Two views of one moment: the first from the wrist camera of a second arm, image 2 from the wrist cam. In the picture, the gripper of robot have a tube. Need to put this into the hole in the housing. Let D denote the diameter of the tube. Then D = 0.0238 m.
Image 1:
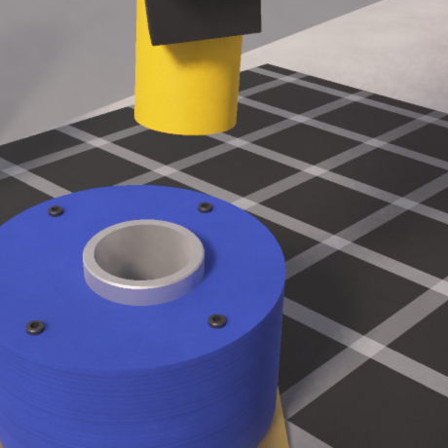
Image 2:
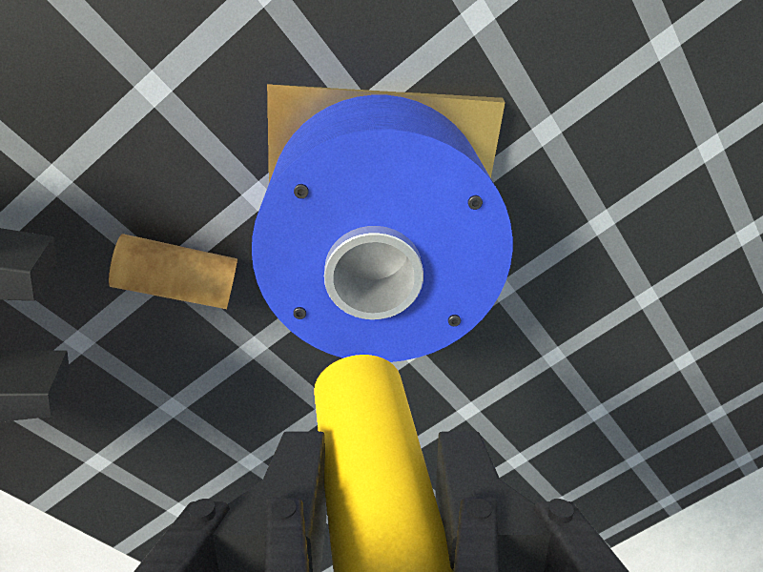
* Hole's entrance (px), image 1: (143, 251)
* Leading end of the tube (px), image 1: (185, 118)
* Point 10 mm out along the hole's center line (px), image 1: (142, 219)
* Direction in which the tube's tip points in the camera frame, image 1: [-0.07, 0.89, 0.44]
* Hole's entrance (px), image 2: (374, 278)
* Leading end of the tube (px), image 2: (358, 388)
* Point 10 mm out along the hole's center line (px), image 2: (374, 295)
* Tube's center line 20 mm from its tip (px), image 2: (369, 446)
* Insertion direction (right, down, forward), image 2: [-0.04, -0.51, 0.86]
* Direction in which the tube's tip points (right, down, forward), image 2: [-0.17, -0.56, 0.81]
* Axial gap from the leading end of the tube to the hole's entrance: 40.4 mm
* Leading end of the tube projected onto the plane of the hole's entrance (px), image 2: (357, 307)
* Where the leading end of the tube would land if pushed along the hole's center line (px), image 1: (187, 259)

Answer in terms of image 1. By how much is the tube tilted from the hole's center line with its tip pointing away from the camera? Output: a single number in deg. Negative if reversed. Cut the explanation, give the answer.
-8.1

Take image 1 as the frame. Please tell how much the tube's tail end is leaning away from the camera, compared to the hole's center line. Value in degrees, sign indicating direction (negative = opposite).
8.1

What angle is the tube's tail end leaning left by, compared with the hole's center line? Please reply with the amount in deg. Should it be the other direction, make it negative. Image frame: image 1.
-3.7

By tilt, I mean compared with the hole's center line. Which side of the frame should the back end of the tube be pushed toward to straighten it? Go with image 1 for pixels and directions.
Left

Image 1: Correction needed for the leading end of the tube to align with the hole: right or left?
Left

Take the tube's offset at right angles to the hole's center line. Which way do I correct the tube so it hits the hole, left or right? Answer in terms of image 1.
left

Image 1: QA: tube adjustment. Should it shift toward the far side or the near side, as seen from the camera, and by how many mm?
Far side, 4.5 mm

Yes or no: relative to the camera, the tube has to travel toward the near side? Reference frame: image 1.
No

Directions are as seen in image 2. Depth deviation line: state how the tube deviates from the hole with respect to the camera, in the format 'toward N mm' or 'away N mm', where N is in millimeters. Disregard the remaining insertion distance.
away 10.9 mm

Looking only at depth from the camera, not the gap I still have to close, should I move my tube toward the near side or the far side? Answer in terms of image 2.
Toward the near side.
